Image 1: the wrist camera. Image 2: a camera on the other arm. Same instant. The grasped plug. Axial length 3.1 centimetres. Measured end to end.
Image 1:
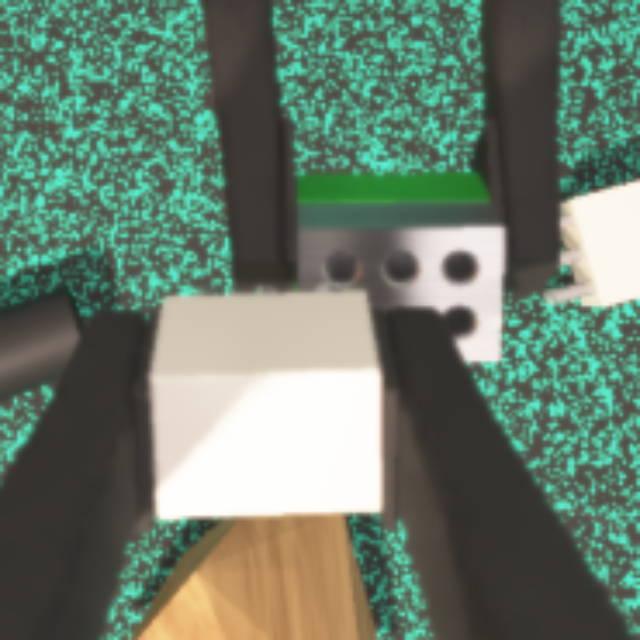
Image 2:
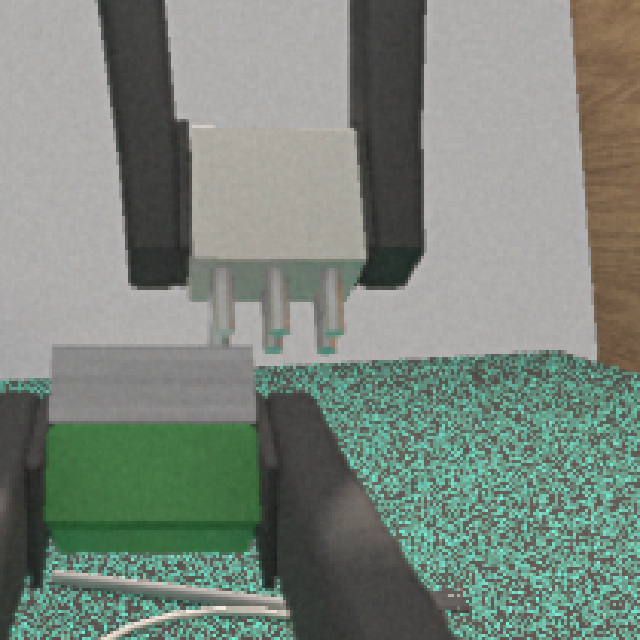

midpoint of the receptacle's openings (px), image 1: [400, 296]
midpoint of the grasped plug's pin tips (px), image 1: [266, 324]
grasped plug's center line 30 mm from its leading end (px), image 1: [267, 439]
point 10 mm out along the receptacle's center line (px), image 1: [408, 328]
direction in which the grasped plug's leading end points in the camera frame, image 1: [-0.03, -0.20, 0.98]
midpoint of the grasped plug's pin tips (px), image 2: [276, 342]
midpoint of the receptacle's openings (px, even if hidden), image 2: [152, 368]
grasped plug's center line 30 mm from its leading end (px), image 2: [267, 159]
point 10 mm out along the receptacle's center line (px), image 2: [152, 302]
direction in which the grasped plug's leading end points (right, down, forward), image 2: [0.00, 0.88, -0.48]
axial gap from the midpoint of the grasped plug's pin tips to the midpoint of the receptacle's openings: 4.5 mm
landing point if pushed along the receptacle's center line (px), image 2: [278, 371]
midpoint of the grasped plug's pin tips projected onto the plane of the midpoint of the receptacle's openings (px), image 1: [266, 309]
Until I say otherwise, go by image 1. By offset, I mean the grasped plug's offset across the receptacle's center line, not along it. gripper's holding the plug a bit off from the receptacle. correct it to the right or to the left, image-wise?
to the right
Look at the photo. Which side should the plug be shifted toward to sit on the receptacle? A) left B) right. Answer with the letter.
B
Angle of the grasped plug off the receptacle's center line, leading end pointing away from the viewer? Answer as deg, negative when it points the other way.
0
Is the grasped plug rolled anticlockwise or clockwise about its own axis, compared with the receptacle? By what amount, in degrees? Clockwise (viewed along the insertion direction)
anticlockwise, 1 deg
